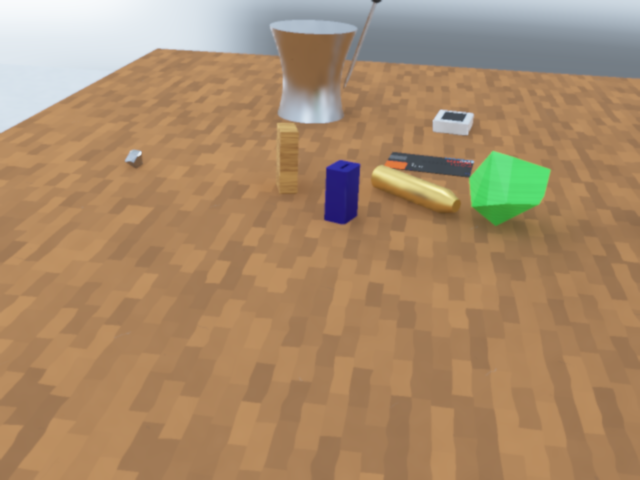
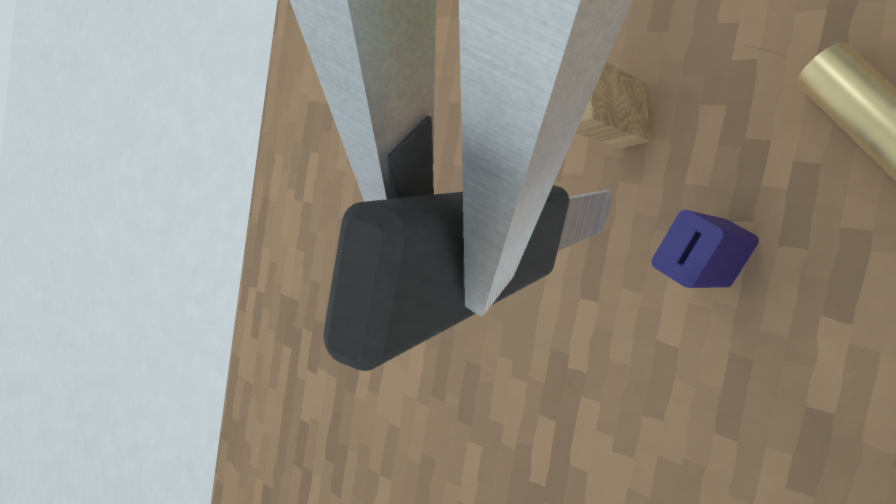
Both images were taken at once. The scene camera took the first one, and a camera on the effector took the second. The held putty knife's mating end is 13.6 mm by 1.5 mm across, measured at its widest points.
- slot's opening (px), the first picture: (344, 165)
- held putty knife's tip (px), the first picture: (343, 88)
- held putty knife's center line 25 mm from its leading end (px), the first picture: (354, 59)
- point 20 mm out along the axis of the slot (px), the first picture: (346, 142)
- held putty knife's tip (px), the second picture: (608, 209)
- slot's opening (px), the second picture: (688, 248)
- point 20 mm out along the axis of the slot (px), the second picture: (668, 245)
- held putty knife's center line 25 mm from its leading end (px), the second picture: (591, 214)
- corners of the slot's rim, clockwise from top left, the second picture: (696, 231), (701, 233), (682, 265), (677, 262)
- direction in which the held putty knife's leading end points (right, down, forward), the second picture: [0.42, -0.12, 0.90]
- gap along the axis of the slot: 61.6 mm
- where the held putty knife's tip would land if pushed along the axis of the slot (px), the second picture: (681, 222)
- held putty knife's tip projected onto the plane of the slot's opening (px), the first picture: (340, 161)

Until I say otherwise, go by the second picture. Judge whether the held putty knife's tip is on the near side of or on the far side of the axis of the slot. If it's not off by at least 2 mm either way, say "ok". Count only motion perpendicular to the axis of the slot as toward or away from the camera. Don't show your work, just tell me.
far side

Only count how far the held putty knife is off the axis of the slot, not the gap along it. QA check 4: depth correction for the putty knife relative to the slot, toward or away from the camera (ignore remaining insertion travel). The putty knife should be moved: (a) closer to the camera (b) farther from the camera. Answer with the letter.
a

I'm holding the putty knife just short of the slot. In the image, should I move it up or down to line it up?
down

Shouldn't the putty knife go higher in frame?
No

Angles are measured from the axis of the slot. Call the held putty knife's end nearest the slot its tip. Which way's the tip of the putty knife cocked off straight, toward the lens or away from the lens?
Away

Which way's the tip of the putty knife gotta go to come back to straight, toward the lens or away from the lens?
Toward

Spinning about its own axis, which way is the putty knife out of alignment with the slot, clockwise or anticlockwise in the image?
It's out anticlockwise.

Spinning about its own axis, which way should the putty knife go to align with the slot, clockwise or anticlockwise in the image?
It should go clockwise.

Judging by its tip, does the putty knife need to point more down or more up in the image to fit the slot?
down

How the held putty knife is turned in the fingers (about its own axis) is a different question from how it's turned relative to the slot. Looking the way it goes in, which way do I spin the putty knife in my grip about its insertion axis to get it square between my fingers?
Clockwise

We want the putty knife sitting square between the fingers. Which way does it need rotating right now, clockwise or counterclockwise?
It needs rotating clockwise, by 14°.

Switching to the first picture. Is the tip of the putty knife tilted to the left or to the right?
The tip is tilted to the left.

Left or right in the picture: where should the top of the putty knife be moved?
Left
